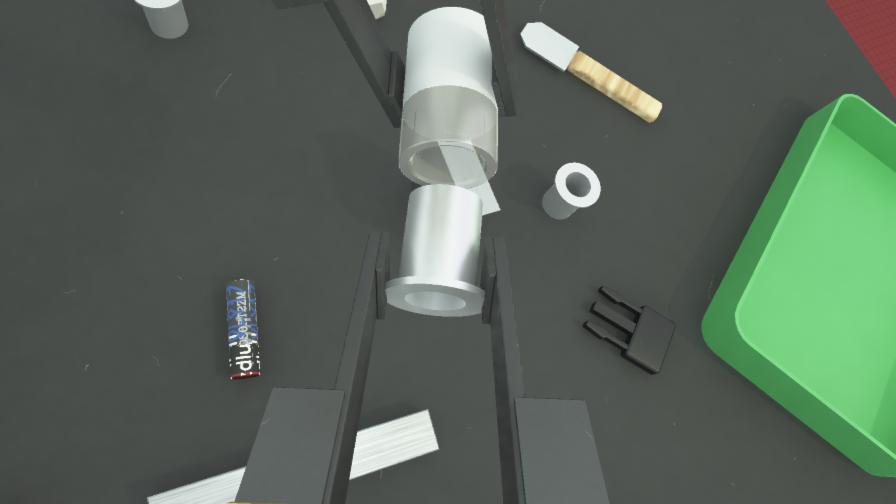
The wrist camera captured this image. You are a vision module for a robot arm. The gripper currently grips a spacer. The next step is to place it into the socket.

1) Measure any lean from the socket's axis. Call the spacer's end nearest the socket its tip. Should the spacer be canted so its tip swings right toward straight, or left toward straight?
Left
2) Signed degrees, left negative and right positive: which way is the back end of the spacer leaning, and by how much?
-3°
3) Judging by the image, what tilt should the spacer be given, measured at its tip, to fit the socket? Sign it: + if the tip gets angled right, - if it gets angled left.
-3°
